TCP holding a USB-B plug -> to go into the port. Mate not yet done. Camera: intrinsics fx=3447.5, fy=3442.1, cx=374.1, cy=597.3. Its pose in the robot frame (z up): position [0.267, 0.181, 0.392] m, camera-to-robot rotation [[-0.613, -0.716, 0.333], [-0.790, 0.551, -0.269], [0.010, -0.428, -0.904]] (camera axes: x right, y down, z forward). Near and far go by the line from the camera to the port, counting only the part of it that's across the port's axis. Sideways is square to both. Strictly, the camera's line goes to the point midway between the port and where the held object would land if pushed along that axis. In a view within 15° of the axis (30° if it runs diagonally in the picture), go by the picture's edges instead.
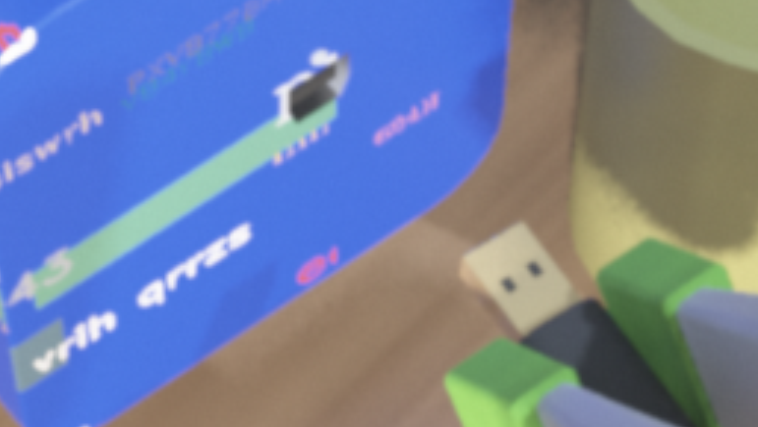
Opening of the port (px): [318, 90]
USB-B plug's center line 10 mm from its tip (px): [540, 321]
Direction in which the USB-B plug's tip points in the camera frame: [-0.57, -0.78, 0.25]
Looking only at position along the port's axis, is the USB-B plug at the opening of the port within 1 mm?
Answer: No
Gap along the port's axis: 27 mm
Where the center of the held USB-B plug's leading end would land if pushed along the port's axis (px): [338, 88]
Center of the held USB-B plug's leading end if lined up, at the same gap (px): [468, 255]
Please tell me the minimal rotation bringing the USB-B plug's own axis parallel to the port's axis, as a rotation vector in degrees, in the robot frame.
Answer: [0, 6, 3]
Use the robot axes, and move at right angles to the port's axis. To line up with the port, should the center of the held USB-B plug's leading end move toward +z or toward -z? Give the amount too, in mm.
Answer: 2 mm +z
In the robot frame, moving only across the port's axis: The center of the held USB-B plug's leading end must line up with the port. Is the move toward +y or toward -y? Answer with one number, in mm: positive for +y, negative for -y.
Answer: 3
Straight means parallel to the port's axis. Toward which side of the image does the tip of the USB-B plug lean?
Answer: Right
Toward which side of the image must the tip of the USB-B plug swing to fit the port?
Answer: Left
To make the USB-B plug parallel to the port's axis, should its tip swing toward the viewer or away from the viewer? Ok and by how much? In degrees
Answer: 4° away
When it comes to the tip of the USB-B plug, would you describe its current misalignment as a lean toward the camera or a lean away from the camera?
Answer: Toward
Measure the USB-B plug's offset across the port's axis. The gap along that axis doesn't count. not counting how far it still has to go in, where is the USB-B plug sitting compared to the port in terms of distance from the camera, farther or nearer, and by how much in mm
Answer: farther, 3 mm
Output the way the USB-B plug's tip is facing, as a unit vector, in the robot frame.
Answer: [0.99, -0.05, 0.10]
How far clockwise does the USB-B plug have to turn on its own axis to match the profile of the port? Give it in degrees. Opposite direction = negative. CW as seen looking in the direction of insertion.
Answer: 0
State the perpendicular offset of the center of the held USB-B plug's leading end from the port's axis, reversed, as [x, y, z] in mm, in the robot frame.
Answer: [0.0, 2.8, 2.2]
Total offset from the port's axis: 4 mm
